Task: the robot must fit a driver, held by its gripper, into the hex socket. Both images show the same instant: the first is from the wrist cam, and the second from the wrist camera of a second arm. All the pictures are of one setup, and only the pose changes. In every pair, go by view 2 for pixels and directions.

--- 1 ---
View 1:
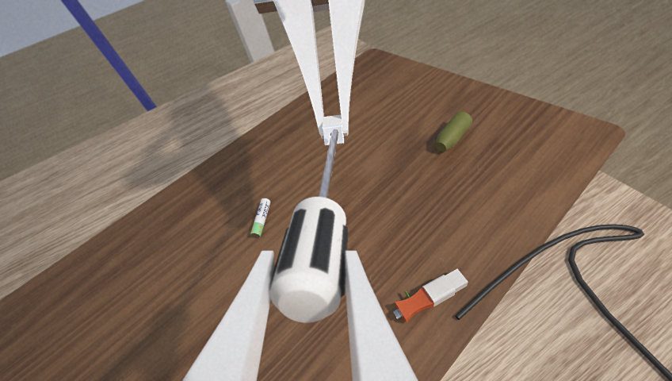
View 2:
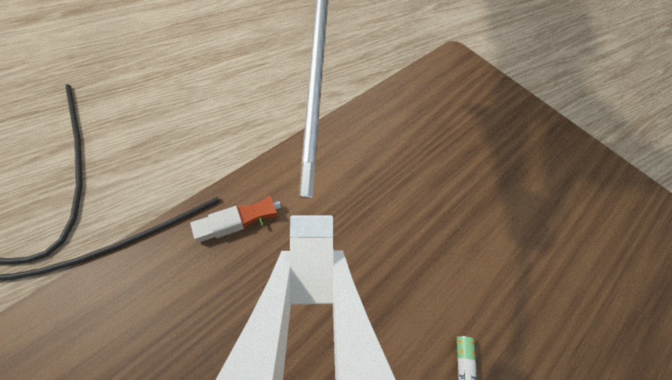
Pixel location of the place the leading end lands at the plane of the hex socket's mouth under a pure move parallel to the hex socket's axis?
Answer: [305, 215]
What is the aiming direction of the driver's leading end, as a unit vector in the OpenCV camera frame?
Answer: [-0.07, 0.98, -0.18]

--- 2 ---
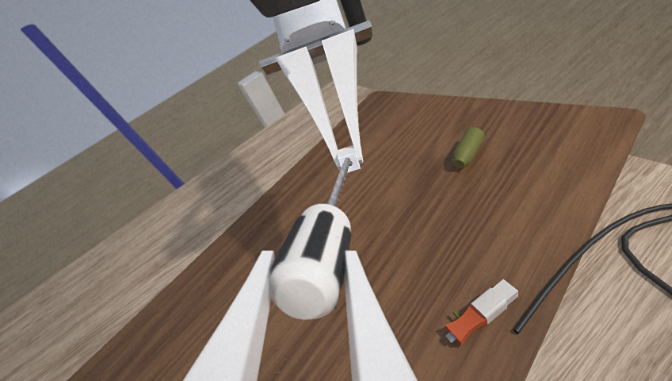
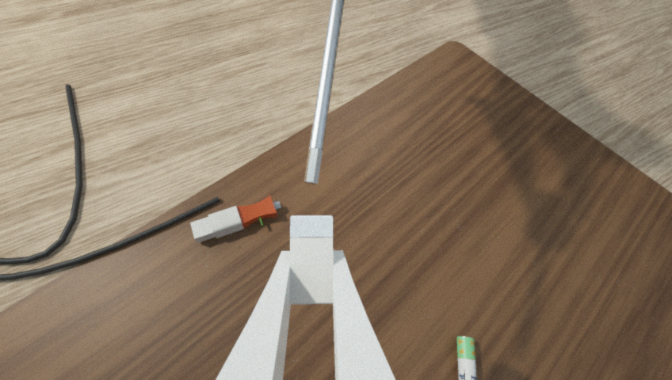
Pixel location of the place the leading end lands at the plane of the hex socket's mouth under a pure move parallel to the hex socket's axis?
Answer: [310, 215]
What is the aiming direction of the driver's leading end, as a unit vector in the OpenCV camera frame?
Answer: [-0.13, 0.98, -0.14]

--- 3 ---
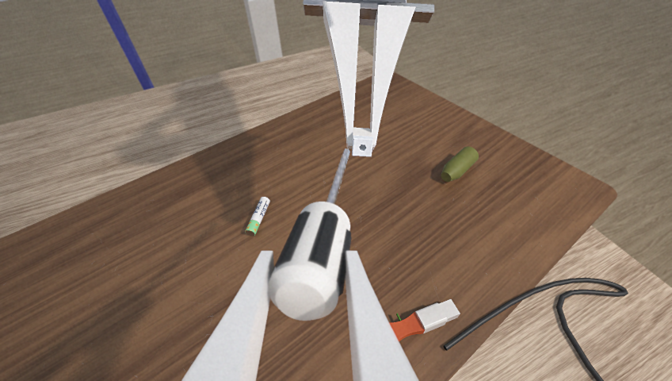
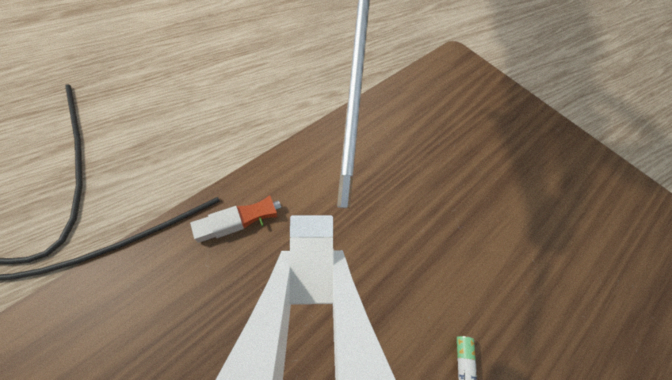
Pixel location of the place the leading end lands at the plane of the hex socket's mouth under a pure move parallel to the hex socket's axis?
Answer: [343, 216]
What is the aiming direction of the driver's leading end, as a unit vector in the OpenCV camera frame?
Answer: [-0.10, 0.99, -0.12]

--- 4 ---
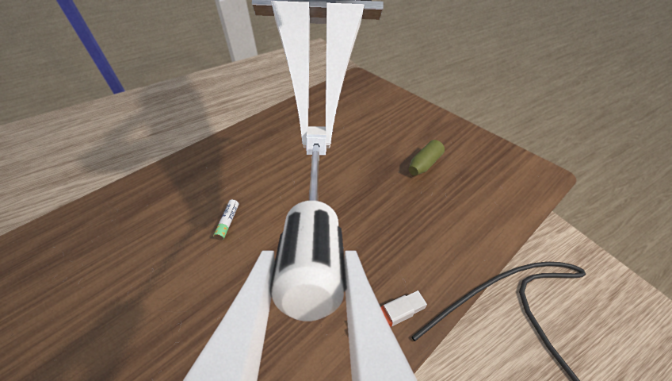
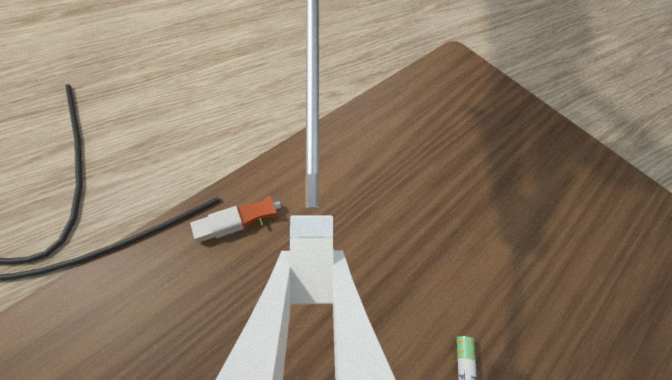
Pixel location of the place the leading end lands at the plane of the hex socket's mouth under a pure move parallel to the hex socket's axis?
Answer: [312, 216]
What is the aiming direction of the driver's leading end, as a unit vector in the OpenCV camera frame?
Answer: [0.01, 0.99, -0.12]
